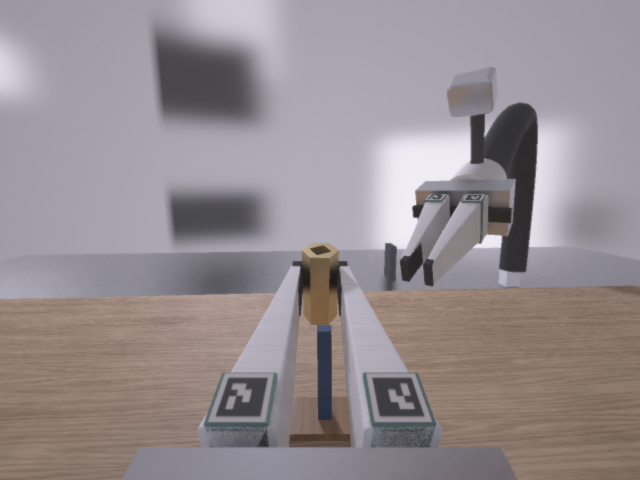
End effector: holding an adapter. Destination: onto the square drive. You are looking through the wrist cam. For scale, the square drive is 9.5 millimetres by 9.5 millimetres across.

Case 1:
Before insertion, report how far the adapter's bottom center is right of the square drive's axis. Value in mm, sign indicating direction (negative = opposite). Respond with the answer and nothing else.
-2.6

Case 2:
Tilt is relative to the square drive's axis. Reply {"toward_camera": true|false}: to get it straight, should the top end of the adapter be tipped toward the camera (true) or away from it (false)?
{"toward_camera": false}

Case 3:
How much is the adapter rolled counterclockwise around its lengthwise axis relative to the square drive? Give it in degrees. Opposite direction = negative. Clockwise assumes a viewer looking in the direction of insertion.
28

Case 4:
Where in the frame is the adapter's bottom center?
(320, 315)

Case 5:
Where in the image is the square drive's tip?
(324, 328)

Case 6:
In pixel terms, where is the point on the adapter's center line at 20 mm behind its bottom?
(320, 290)

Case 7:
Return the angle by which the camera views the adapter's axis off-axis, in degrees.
50

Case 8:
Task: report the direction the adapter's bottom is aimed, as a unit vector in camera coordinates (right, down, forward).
[0.00, 0.91, 0.42]

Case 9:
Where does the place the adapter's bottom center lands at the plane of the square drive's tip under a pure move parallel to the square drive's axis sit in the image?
(320, 326)
